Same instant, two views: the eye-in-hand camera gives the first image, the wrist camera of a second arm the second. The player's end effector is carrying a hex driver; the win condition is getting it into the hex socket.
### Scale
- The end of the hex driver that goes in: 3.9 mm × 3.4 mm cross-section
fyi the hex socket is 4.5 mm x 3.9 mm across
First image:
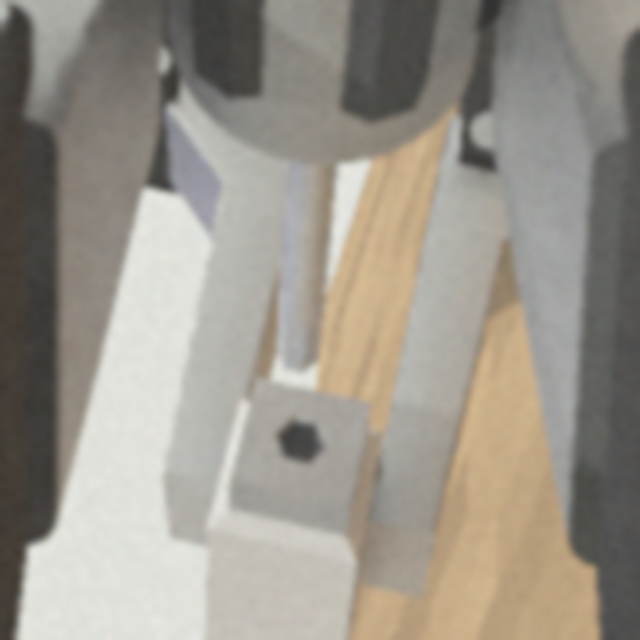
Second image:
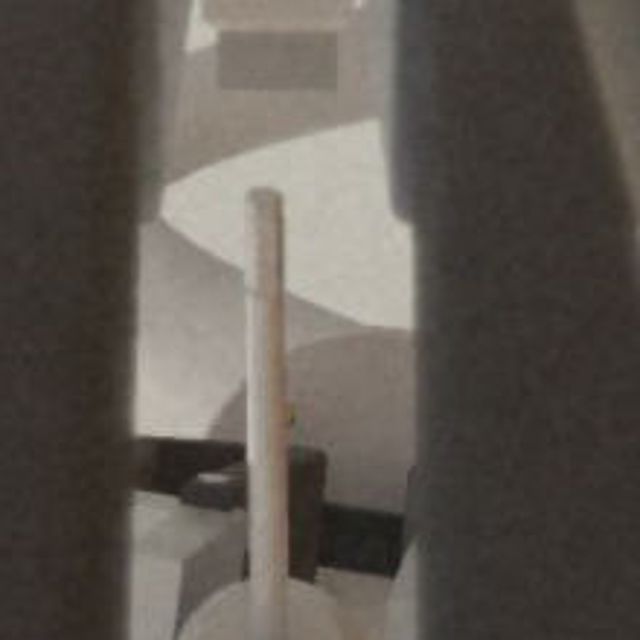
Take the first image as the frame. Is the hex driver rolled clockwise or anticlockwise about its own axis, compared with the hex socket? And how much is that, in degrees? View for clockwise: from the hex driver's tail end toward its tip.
5° clockwise
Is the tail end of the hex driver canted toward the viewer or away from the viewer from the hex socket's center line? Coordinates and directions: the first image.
toward
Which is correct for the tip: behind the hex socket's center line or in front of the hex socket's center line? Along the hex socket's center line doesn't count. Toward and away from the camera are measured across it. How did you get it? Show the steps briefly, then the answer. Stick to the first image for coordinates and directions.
The first image: tip at [298, 354], hex socket at [301, 440]
The second image: tip at [263, 194], hex socket at [277, 69]
Let g be the gap along the axis, d the offset away from the first image's camera, and s the offset to the right in the first image
s ≈ -1.0 mm
In the first image it looks 7.2 mm out along the axis: 0.48 g + 0.88 d = 7.2
In the second image it looks 11.6 mm out along the axis: 0.93 g + 0.35 d + 0.05 s = 11.6
Solving: g = 11.9 mm, d = 1.7 mm
=> behind
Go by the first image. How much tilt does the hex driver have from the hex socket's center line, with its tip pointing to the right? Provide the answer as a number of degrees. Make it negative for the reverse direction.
0
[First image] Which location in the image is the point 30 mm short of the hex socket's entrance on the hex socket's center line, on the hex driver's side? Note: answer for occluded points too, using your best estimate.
[318, 258]
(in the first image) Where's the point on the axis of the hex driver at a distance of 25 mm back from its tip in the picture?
[308, 227]
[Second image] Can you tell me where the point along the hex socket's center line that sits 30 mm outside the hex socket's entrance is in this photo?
[275, 364]
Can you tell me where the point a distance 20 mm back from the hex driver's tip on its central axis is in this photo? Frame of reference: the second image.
[266, 374]
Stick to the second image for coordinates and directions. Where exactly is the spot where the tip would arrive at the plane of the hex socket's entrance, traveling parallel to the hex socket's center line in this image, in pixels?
[264, 75]
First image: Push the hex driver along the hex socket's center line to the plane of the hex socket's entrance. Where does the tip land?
[292, 422]
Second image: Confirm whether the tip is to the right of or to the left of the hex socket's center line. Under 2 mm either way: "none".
none
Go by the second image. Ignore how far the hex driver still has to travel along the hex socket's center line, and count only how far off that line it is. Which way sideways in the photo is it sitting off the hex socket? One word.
left
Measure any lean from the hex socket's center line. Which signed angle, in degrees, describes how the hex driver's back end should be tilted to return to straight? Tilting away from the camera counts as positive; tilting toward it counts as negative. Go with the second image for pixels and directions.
-8°
